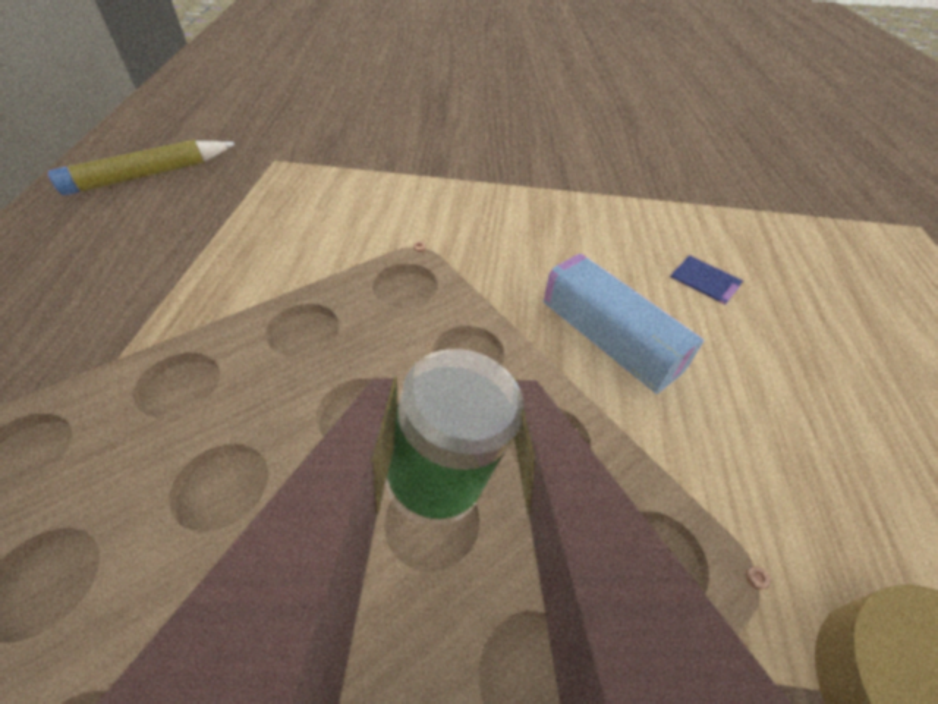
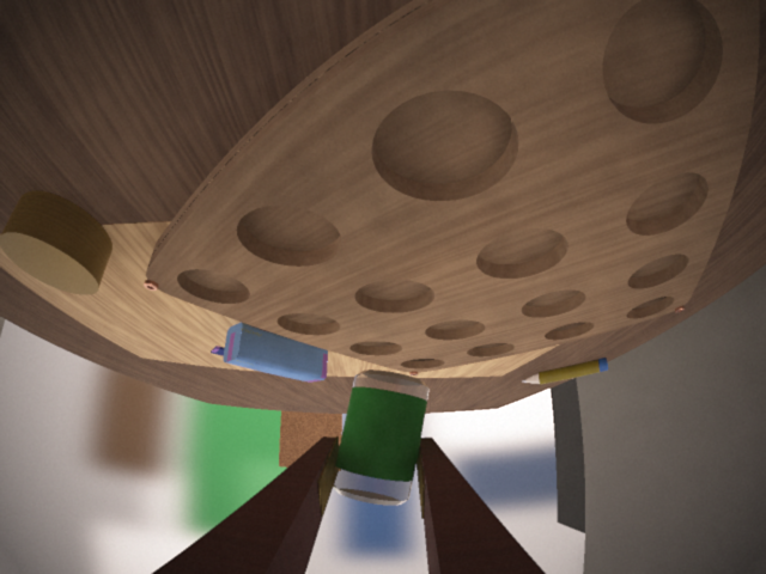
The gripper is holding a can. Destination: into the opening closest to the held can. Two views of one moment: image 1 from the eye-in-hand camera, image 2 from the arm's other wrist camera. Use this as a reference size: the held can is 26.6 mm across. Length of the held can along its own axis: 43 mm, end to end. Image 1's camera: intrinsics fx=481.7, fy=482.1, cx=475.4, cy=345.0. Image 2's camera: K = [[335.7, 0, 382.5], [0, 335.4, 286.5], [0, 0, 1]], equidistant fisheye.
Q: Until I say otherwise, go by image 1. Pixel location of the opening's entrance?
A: (432, 520)

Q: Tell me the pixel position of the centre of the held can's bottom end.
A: (433, 480)

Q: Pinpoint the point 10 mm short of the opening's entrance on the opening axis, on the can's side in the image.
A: (431, 508)

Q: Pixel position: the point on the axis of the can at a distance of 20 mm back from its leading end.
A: (446, 445)

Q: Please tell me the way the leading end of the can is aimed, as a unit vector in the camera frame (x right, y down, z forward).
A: [-0.23, 0.64, 0.74]

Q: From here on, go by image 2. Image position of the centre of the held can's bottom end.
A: (392, 378)

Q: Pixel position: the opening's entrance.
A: (394, 298)

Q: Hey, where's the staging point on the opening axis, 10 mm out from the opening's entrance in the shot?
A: (395, 322)

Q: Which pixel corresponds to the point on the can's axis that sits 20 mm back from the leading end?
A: (382, 433)

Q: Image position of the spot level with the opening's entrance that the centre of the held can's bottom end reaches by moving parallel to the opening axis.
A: (392, 297)

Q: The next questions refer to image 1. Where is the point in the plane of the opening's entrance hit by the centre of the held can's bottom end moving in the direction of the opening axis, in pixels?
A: (435, 523)

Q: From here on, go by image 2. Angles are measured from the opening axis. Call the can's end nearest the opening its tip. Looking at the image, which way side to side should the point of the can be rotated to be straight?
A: Left

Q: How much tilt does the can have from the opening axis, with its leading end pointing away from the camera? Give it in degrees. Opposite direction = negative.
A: 0

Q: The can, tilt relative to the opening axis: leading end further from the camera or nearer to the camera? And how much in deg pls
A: 0°

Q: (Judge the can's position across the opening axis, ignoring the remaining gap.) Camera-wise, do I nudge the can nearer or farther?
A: farther

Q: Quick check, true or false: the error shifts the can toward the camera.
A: True
